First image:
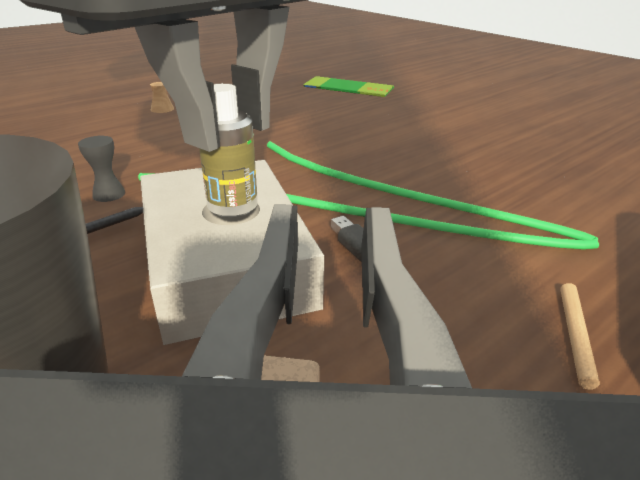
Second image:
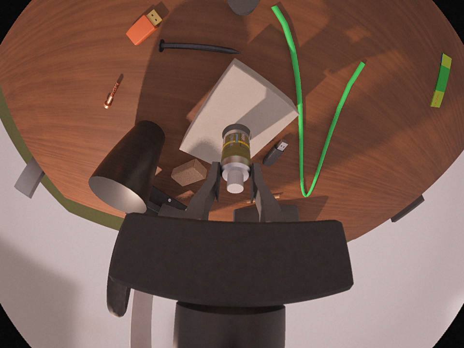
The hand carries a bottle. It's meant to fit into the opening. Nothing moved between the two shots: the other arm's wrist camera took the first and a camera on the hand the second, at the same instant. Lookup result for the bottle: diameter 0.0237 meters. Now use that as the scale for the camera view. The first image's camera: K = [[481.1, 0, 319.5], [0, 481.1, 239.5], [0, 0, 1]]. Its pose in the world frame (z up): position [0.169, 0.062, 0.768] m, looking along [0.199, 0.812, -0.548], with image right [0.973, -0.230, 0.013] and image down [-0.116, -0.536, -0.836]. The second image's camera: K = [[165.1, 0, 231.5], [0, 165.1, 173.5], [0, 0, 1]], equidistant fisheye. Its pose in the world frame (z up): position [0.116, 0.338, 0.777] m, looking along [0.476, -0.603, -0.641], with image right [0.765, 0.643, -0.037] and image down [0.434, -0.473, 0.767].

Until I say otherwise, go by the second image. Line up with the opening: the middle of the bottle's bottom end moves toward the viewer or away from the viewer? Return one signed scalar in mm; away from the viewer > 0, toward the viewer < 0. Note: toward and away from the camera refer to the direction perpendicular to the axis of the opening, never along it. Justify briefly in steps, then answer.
The second image: leading end at (236, 138), opening at (236, 135)
The first image: leading end at (232, 206), opening at (231, 210)
Let g be the gap along the axis, d the offset away from the second image's camera, and s the offset to the right in the second image
s ≈ -0.1 mm
In the second image it looks 2.6 mm out along the axis: 0.6 g + 0.8 d = 2.6
In the first image it looks 1.6 mm out along the axis: 0.87 g - 0.37 d + 0.33 s = 1.6
Solving: g = 2.5 mm, d = 1.4 mm
=> -1.4
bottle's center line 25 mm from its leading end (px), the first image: (228, 157)
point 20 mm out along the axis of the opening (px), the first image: (227, 172)
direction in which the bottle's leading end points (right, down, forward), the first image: [-0.01, 0.84, 0.55]
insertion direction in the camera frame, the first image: [-0.01, 0.84, 0.55]
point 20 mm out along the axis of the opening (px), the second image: (236, 150)
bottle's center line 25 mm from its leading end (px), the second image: (236, 157)
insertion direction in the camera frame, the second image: [0.04, -0.77, 0.64]
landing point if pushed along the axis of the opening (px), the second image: (236, 137)
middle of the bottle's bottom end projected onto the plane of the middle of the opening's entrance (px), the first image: (233, 211)
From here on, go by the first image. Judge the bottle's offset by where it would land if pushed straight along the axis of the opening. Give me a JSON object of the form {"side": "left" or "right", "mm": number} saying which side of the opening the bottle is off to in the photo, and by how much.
{"side": "right", "mm": 0.9}
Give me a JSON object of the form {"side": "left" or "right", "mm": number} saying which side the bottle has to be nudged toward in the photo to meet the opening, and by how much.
{"side": "left", "mm": 0.9}
